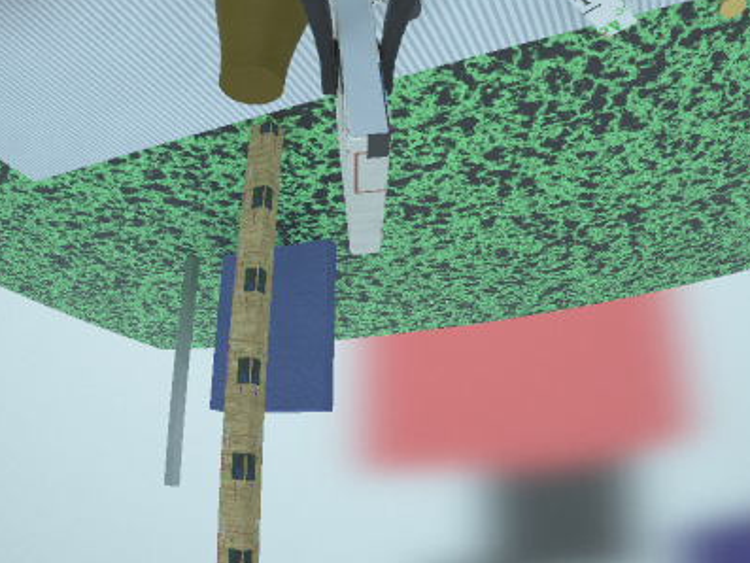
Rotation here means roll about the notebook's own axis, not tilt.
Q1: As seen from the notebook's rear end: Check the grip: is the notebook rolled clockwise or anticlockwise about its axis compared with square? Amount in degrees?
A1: Anticlockwise, 7°
